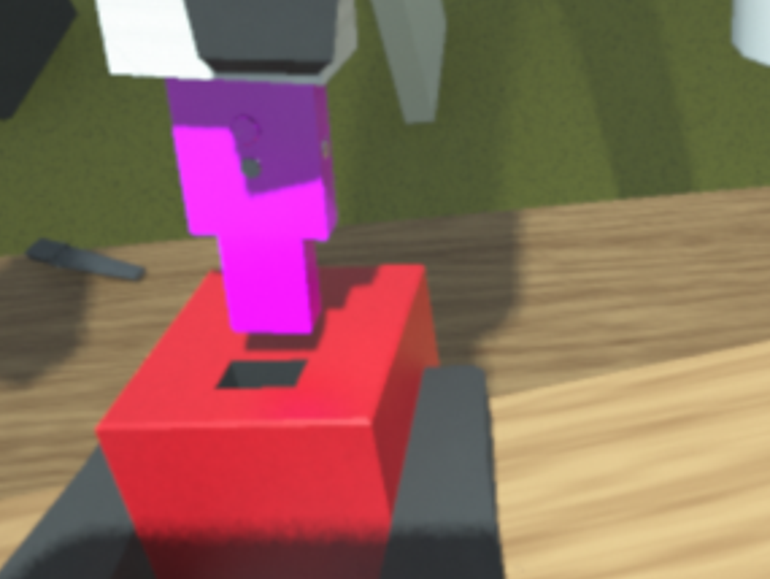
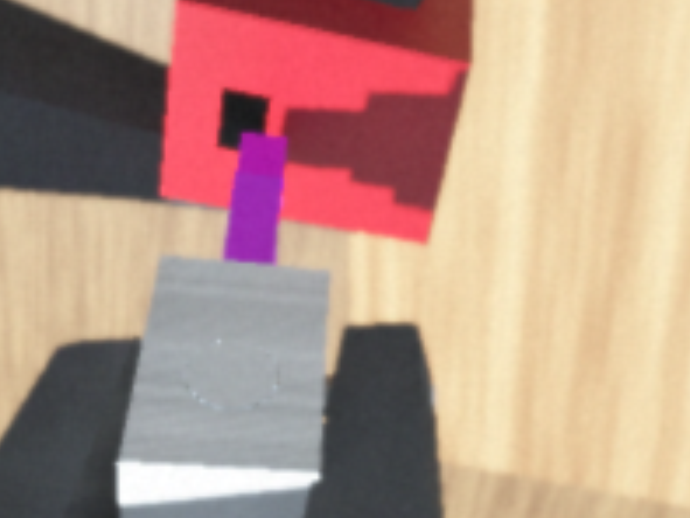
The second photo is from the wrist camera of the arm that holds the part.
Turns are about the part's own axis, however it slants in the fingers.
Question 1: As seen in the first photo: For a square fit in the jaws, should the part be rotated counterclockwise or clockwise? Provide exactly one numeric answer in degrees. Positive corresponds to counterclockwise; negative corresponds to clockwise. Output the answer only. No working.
17.1
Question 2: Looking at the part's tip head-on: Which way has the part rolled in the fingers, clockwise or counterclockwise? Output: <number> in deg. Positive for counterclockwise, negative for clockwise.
17.1
